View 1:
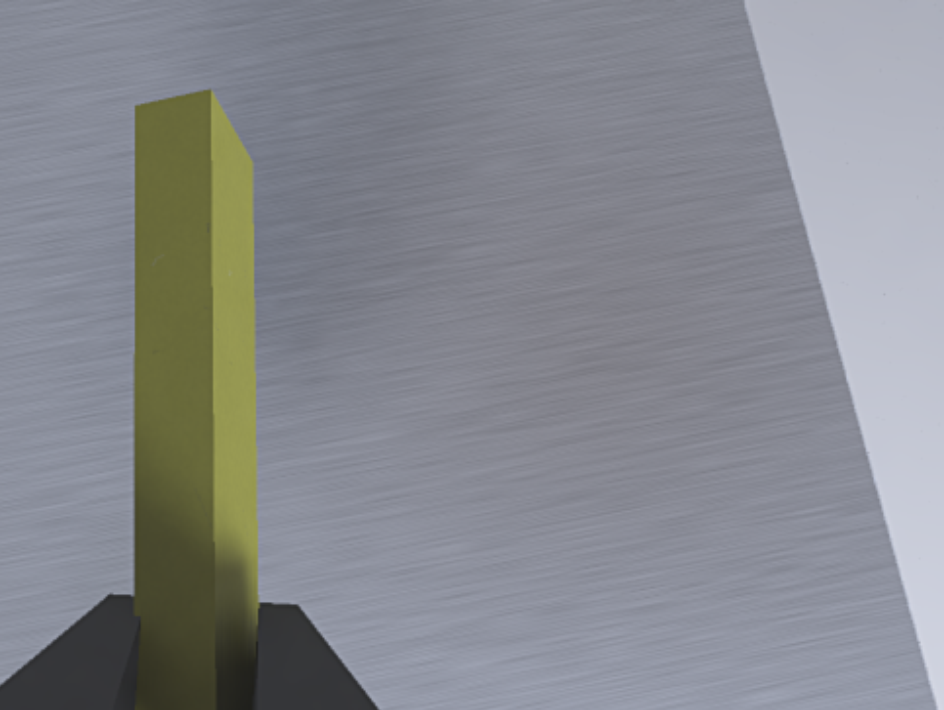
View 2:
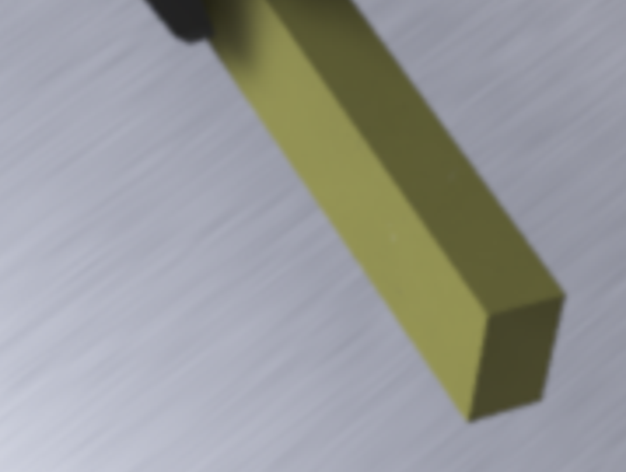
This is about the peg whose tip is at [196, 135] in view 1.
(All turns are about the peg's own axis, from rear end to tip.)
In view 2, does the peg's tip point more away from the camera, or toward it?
Toward
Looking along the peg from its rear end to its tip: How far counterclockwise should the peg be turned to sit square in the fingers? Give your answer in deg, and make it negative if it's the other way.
-17
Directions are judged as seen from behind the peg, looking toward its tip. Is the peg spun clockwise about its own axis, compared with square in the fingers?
No
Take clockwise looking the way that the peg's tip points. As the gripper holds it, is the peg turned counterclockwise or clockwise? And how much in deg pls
Counterclockwise, 17°
